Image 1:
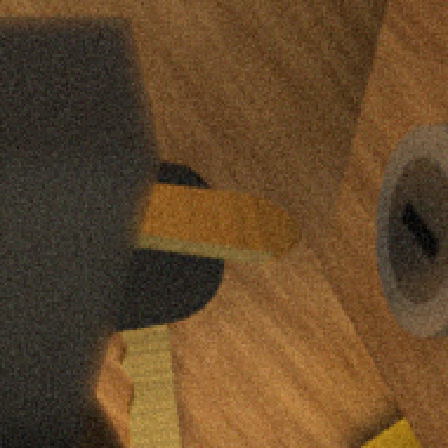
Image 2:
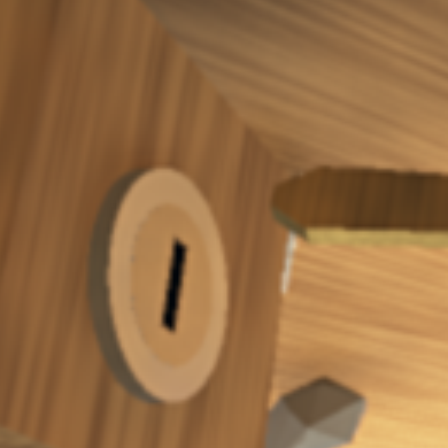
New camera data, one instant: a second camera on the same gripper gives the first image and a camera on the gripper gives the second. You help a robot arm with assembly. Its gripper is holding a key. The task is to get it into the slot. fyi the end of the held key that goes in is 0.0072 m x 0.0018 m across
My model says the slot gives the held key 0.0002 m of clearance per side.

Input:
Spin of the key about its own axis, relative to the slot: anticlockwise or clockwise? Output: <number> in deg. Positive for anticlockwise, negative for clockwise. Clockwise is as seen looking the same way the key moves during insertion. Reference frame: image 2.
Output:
-18.6
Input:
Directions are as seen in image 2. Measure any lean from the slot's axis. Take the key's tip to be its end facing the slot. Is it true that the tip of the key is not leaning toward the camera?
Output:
No
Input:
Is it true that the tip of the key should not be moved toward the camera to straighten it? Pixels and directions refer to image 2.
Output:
Yes
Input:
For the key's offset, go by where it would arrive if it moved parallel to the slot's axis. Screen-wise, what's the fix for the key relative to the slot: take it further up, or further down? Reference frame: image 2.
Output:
Take it further down on the screen.
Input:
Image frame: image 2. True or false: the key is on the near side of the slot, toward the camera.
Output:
True
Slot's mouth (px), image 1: (420, 230)
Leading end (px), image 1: (295, 234)
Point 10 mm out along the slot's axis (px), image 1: (308, 229)
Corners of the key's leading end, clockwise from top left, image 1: (298, 220), (301, 237), (293, 249), (290, 232)
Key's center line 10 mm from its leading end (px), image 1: (194, 219)
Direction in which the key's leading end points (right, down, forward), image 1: [0.98, 0.14, 0.10]
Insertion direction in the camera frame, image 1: [1.00, 0.01, 0.02]
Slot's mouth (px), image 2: (173, 285)
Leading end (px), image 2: (274, 202)
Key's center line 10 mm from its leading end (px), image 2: (406, 206)
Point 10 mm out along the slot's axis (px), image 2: (300, 281)
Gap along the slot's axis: 8.8 mm
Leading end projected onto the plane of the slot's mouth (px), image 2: (160, 205)
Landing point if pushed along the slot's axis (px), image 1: (388, 235)
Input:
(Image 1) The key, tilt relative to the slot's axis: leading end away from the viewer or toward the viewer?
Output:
Away
